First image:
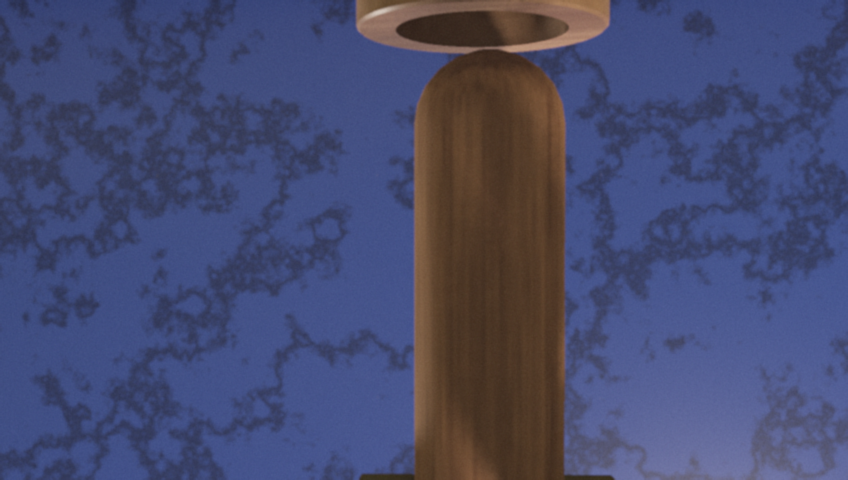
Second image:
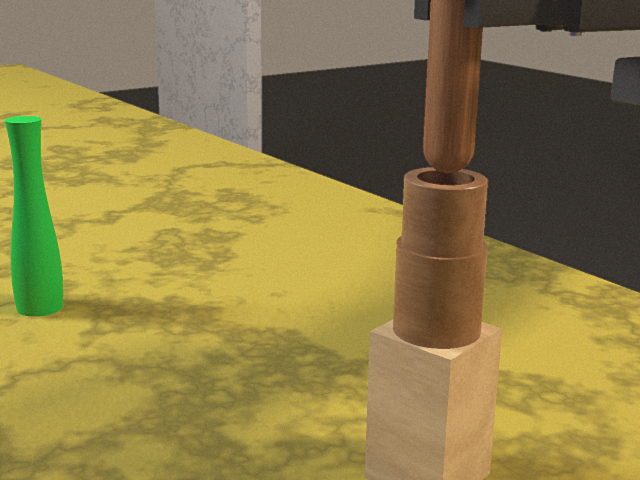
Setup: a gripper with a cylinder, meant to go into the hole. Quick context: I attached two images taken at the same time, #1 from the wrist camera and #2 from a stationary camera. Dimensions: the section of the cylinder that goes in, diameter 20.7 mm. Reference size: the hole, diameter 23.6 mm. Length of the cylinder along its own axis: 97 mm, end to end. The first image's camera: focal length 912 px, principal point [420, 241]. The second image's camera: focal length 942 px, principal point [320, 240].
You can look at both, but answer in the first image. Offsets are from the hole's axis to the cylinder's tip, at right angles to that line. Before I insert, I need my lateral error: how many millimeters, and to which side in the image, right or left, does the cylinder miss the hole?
1 mm, right
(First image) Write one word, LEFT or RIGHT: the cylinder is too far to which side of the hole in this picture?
RIGHT
